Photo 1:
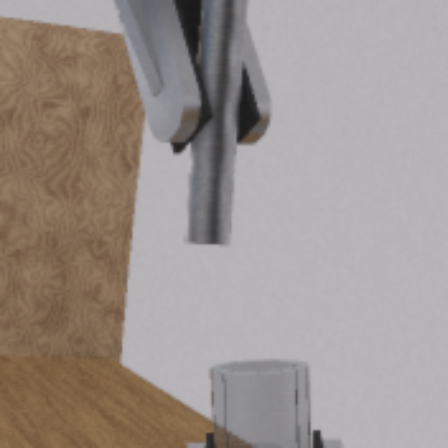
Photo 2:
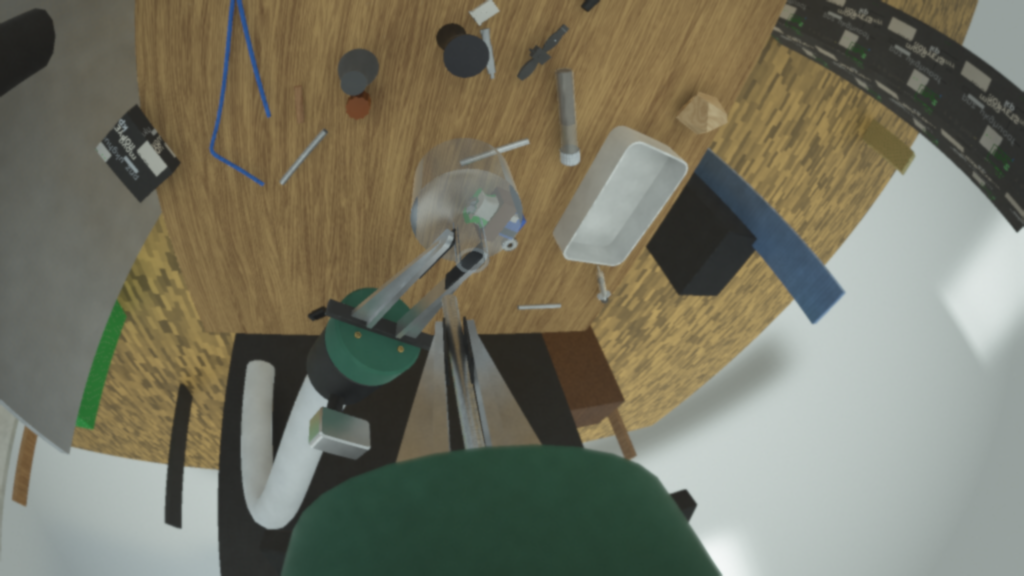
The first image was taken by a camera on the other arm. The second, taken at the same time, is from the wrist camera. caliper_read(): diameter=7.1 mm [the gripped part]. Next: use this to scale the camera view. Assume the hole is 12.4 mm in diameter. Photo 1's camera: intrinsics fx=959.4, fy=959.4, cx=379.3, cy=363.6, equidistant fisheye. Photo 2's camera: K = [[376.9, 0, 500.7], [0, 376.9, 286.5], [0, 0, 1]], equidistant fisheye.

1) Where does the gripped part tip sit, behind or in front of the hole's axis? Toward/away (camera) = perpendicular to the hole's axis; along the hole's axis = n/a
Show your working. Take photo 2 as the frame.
Photo 2: leading end at [449, 299], hole at [472, 260]
Photo 1: leading end at [207, 244], hole at [259, 366]
Let g be the gap along the axis, d the offset away from photo 2's camera, and s the offset to the right in photo 2
s ≈ -12.8 mm
In photo 2 it looks 16.1 mm out along the axis: 0.65 g + 0.76 d + 0.04 s = 16.1
In photo 1 it looks 19.1 mm out along the axis: 0.99 g - 0.11 d + 0.09 s = 19.1
Solving: g = 20.9 mm, d = 4.0 mm
Answer: behind
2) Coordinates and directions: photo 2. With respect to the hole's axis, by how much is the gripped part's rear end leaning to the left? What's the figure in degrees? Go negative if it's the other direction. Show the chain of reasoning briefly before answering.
Leading end at [449, 299]
50 mm back along its center line: [465, 397]
If it were straight, that would be at [456, 395]
The difference has a component of 8.8 px to the right
At about 2.64 px/mm, that's 8.8 / 2.64 = 3.3 mm
Its rear end leans asin(3.3 / 50) = 4° that way, so its leading end points to the left
Answer: -4
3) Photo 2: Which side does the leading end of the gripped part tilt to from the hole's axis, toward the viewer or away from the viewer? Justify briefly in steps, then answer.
If it were straight, the gripped part would be seen about 46° from end-on
It's seen about 49° from end-on
Its rear end leans 49 - 46 = 3° away from the viewer, so its leading end points toward the viewer
Answer: toward
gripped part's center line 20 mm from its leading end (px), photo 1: [216, 115]
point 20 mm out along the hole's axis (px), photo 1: [255, 246]
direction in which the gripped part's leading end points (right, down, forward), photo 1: [-0.07, 0.99, 0.13]
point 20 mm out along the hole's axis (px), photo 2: [476, 289]
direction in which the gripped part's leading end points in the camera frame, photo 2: [-0.21, -0.73, 0.65]
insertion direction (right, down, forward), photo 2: [-0.14, -0.70, 0.70]
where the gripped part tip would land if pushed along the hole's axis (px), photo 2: [447, 269]
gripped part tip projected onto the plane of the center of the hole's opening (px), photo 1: [212, 377]
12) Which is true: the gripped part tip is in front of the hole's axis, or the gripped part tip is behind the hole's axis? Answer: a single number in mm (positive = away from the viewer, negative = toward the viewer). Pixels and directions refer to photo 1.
-10.9
